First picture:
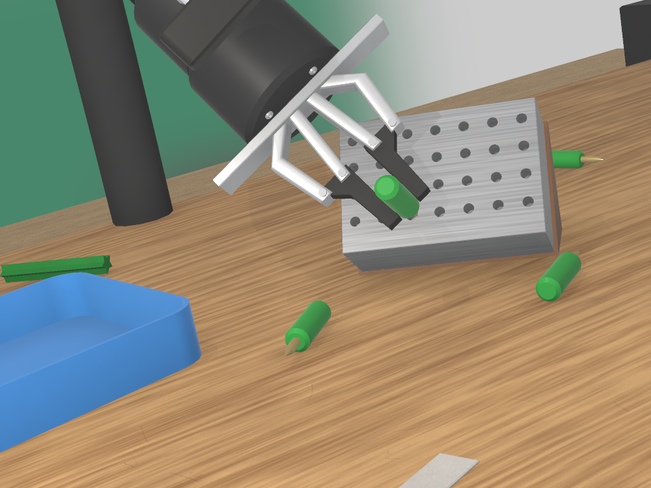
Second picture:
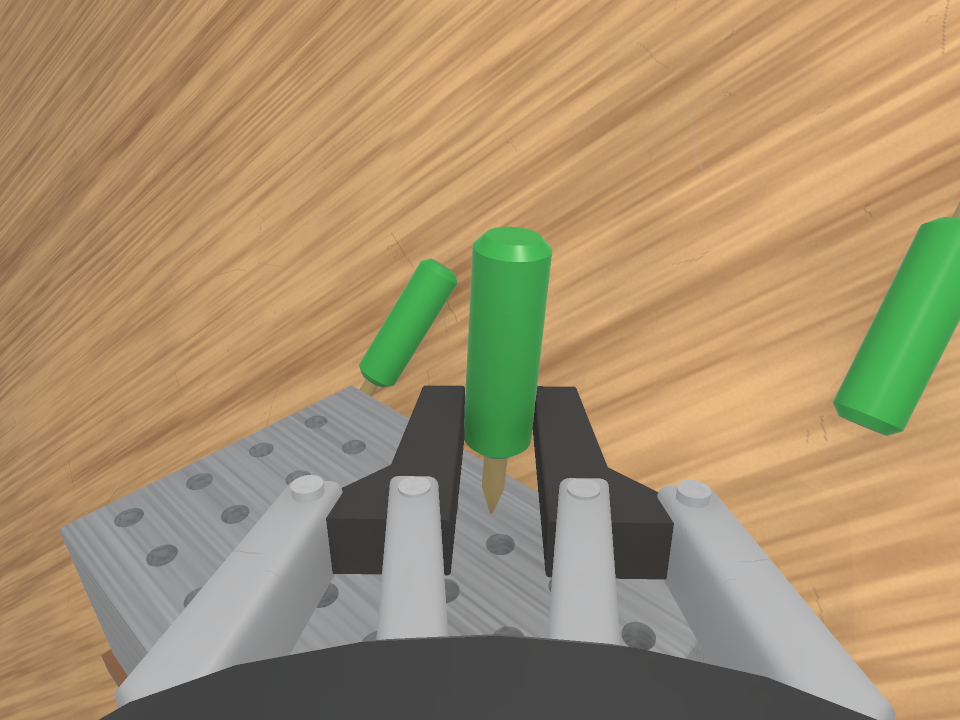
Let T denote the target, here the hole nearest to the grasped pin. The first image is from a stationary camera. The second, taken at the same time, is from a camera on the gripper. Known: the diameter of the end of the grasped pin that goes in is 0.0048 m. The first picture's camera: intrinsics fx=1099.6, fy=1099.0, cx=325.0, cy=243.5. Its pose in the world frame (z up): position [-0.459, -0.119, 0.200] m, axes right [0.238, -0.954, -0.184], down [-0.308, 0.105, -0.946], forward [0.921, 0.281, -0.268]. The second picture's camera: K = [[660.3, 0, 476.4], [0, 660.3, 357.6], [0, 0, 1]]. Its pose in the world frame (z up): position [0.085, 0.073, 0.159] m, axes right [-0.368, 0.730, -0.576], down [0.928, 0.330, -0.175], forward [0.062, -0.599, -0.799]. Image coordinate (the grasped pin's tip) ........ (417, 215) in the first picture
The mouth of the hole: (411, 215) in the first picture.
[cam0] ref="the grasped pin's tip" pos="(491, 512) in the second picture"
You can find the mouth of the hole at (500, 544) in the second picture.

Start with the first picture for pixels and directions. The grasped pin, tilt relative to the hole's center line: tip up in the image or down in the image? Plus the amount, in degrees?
Up, 2°
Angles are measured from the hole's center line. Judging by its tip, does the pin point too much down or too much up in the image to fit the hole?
up
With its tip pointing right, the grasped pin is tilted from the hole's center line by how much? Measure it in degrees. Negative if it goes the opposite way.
3
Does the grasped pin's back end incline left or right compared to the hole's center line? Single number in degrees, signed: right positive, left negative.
-3
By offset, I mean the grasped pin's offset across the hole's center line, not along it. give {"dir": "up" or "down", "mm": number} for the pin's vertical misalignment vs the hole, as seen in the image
{"dir": "down", "mm": 2}
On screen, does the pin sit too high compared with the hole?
No
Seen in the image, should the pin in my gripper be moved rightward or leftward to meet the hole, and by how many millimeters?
Leftward, 4 mm
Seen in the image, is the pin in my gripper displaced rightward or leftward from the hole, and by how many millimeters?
Rightward, 4 mm
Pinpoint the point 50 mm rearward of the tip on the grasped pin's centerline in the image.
(391, 191)
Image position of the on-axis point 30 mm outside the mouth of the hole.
(398, 198)
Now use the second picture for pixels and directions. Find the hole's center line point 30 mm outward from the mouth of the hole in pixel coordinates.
(501, 425)
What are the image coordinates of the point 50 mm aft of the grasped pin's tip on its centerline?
(508, 294)
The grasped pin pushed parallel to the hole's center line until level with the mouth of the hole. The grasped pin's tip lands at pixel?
(491, 528)
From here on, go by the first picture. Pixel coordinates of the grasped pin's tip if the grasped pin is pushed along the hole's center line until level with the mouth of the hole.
(418, 217)
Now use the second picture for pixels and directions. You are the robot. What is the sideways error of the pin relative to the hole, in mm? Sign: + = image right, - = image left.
-2 mm
